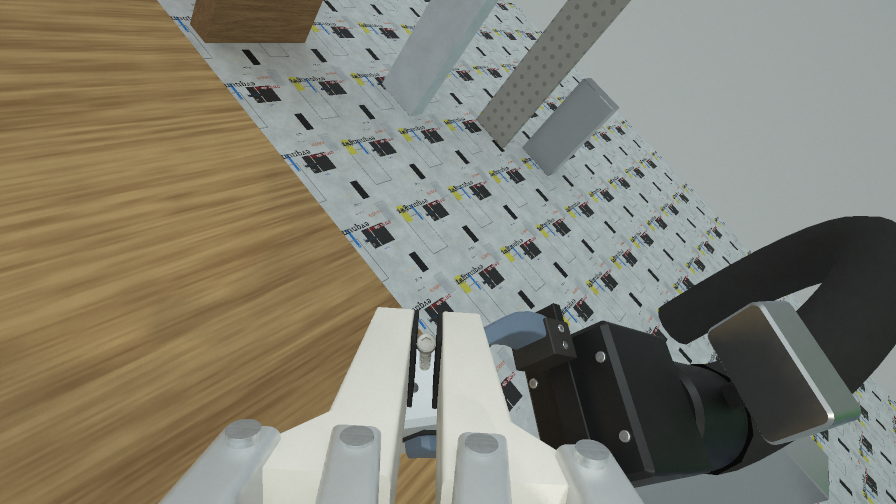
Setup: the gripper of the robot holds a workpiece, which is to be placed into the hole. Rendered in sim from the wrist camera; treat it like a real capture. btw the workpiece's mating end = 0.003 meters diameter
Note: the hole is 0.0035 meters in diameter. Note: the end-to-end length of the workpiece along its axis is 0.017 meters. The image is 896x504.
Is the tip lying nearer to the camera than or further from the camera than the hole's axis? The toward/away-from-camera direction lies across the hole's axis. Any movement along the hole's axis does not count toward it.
Nearer
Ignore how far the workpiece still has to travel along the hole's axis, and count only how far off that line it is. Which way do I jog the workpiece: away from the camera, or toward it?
away
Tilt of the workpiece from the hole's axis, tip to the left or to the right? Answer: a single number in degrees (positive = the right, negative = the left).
0
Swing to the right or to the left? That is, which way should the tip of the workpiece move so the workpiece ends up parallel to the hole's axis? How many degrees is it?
0°
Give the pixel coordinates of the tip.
x=424, y=365
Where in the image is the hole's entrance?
x=412, y=387
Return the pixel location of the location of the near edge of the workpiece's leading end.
x=424, y=371
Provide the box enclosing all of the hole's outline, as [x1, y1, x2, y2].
[407, 382, 418, 393]
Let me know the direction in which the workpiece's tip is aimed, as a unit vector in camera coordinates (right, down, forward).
[-0.06, 0.51, 0.86]
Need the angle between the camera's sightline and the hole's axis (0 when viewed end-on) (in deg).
15
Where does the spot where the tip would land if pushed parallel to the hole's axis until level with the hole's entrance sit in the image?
x=422, y=393
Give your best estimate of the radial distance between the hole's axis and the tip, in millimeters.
3
